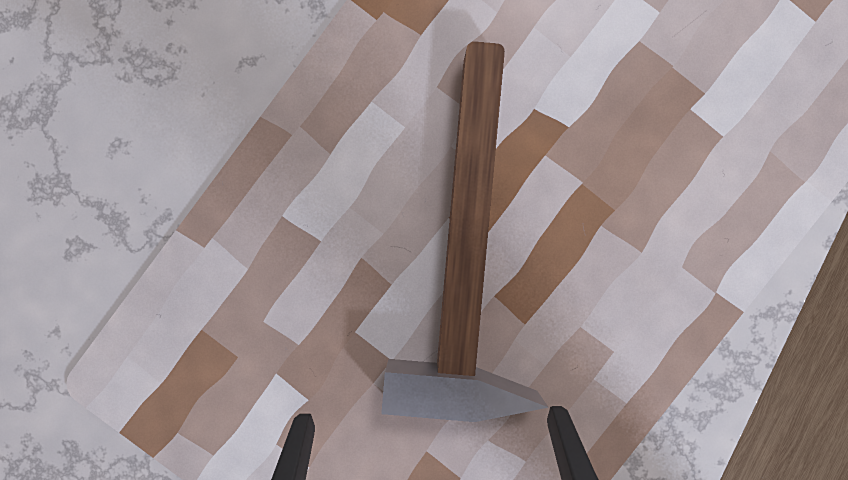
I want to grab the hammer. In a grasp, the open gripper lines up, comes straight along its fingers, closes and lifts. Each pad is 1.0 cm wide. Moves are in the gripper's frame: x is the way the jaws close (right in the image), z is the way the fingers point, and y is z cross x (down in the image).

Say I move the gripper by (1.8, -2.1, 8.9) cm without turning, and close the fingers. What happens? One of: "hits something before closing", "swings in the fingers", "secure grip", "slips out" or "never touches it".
never touches it

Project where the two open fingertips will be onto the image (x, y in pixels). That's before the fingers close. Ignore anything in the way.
(383, 205) and (545, 200)

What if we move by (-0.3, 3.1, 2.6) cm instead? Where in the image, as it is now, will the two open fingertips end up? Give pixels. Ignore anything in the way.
(331, 402) and (511, 396)

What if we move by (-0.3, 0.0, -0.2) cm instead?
(302, 427) and (541, 420)
